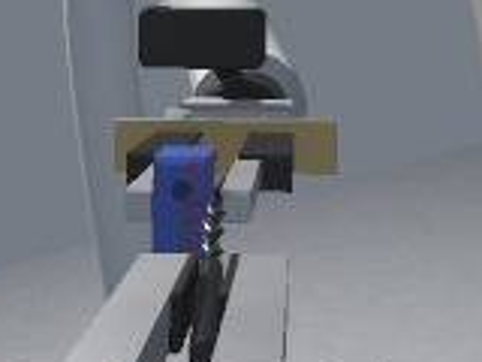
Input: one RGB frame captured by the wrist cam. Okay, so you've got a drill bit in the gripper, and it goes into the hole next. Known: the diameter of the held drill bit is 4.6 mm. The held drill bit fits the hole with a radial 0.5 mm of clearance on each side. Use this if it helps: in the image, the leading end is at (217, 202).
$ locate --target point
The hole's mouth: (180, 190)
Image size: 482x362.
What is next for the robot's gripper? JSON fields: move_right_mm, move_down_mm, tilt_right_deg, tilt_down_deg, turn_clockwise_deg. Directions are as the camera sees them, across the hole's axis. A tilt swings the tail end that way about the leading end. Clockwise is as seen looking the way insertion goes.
{"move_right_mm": -11.7, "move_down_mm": 1.0, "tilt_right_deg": -5, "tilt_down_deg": -5, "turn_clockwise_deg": 0}

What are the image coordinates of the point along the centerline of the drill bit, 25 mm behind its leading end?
(214, 240)

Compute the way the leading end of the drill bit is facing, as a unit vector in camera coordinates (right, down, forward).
[-0.07, -0.07, 0.99]

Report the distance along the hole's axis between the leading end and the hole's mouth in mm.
Hard to tell from this far: probably 0 to 20 mm. A closer look would settle it.

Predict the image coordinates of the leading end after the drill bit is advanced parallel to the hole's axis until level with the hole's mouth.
(225, 186)
